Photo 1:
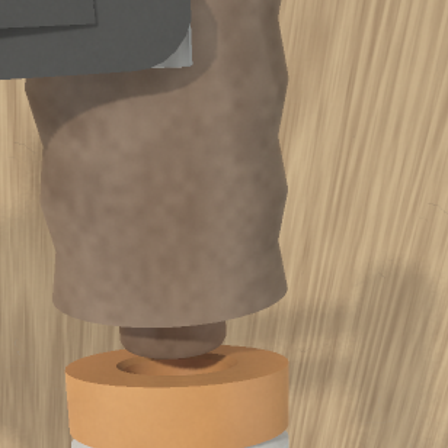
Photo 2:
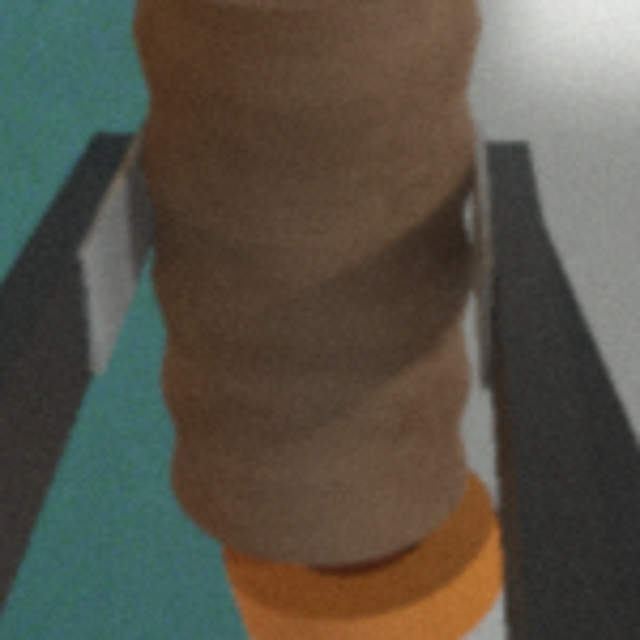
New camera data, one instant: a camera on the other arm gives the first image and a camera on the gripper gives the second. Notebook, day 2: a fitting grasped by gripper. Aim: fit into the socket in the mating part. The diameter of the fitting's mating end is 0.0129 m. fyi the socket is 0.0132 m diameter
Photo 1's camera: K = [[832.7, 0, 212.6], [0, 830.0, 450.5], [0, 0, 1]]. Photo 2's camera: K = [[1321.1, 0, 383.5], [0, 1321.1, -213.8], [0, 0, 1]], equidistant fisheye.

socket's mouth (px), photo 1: (177, 363)
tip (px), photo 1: (173, 340)
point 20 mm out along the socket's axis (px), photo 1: (170, 188)
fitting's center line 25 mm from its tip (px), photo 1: (160, 122)
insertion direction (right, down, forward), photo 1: [0.03, 0.96, 0.29]
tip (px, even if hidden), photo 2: (320, 516)
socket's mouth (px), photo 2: (357, 527)
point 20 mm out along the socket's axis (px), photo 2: (313, 364)
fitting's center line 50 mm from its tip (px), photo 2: (307, 40)
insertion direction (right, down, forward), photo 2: [0.18, 0.97, 0.15]
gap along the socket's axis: 2.2 mm
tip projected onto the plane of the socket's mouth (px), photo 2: (325, 533)
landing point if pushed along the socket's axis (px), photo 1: (174, 358)
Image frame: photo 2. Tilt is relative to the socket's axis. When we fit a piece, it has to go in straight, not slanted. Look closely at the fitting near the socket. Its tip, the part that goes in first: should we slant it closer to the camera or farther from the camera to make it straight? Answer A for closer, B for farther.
A
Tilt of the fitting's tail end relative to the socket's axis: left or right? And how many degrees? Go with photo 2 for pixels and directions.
right, 10 degrees
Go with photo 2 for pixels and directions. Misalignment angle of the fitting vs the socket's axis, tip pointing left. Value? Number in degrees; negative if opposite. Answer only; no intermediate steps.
+10
